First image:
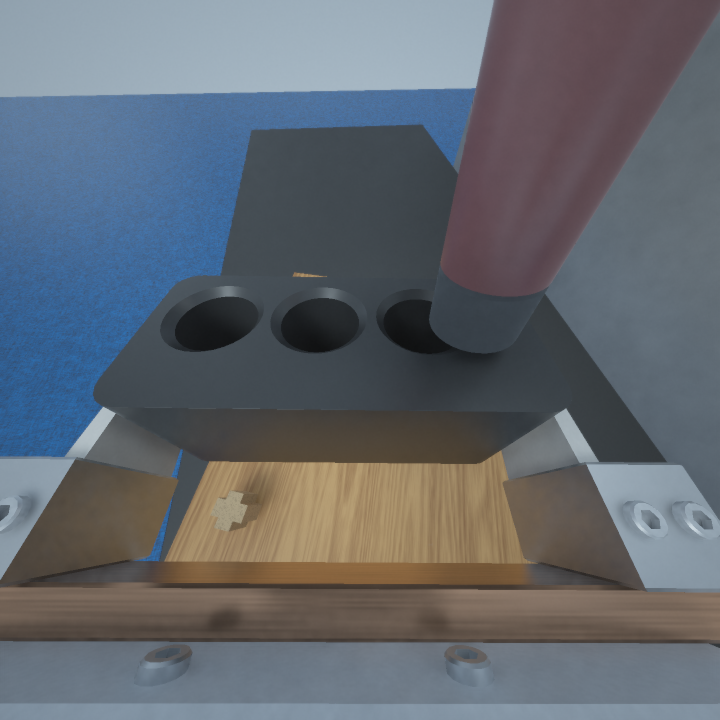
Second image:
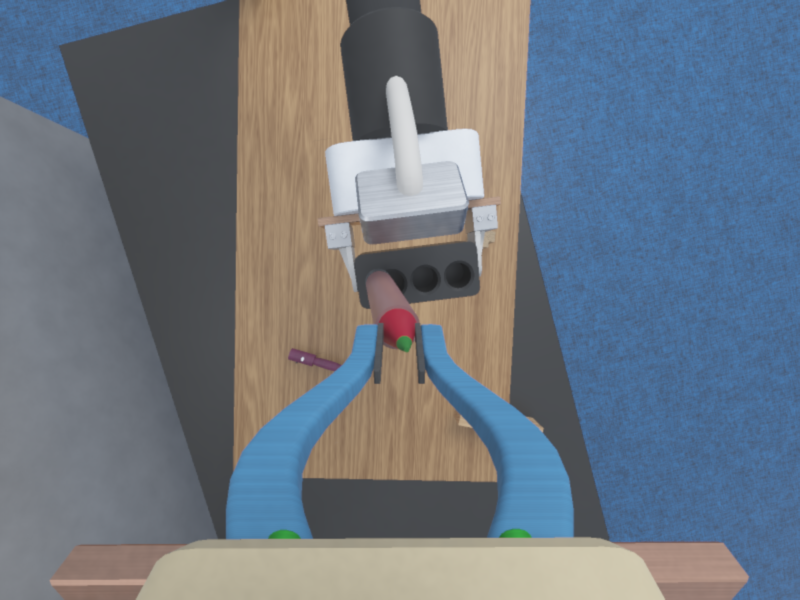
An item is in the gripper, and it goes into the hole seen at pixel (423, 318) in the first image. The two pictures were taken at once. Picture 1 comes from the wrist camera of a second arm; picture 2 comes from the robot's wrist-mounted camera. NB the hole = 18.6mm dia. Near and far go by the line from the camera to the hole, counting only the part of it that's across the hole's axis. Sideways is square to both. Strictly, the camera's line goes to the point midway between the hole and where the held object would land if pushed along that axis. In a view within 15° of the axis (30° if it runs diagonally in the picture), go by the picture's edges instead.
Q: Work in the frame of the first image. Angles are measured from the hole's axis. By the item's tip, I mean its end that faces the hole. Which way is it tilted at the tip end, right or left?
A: right
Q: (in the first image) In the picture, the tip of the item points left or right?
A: right
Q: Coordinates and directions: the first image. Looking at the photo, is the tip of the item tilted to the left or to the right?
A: To the right.
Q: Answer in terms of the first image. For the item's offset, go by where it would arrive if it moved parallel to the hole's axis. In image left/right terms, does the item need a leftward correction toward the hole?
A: Yes
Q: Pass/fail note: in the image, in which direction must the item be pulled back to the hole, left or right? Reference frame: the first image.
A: Left
